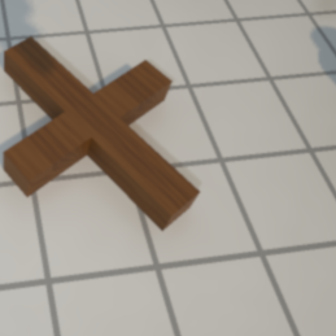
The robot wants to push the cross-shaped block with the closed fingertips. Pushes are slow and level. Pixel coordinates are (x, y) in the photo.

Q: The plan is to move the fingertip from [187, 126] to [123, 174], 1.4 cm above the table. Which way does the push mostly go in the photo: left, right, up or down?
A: left

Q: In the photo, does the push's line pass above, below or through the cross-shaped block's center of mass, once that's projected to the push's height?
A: Below it

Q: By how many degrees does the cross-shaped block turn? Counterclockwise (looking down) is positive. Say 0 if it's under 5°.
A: -20
